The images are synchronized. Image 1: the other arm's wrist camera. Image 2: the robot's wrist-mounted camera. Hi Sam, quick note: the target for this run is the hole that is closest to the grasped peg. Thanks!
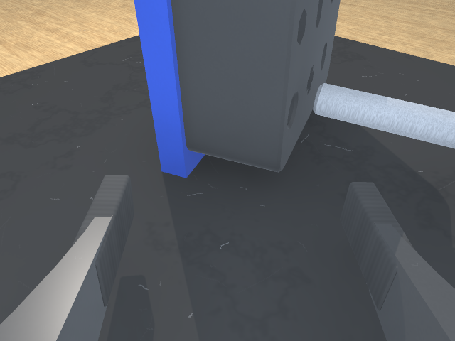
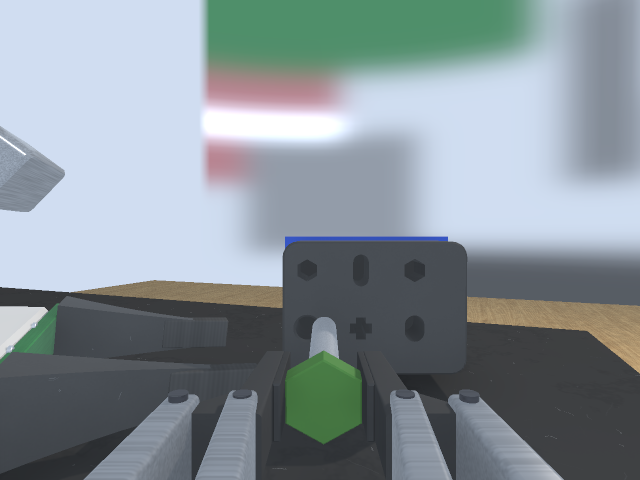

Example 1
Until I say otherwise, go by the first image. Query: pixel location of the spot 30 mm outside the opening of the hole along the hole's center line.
(377, 126)
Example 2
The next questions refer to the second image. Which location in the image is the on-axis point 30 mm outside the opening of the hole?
(304, 345)
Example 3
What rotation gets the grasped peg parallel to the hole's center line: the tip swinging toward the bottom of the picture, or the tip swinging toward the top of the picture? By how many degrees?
down, 4°
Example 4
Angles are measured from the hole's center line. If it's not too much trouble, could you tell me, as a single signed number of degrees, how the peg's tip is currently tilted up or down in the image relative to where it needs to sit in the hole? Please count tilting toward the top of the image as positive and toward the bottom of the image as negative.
+4°
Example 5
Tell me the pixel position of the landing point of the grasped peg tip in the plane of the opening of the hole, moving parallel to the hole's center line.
(324, 324)
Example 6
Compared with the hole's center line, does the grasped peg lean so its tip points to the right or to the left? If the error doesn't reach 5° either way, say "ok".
ok
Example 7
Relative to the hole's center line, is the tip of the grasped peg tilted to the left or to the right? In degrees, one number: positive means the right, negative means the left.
0
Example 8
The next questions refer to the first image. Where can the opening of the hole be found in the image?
(292, 110)
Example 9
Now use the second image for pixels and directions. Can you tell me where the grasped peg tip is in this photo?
(324, 327)
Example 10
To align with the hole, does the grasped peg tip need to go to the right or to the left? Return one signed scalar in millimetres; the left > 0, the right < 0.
8.9
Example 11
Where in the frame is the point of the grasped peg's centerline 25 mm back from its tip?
(324, 345)
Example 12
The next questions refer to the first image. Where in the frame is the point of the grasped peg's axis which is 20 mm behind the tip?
(370, 110)
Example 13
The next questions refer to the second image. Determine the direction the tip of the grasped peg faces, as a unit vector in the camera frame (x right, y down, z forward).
[0.00, -0.08, 1.00]
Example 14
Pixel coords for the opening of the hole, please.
(307, 328)
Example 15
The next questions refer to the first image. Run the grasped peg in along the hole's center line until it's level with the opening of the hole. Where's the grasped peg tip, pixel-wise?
(299, 95)
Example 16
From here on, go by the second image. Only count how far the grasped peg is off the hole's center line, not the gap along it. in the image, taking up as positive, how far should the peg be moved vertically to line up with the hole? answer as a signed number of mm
-2.1 mm
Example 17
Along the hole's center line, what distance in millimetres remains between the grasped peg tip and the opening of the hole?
6.7 mm
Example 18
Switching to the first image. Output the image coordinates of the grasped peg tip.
(316, 98)
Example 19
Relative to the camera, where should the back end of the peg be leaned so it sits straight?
Toward the camera
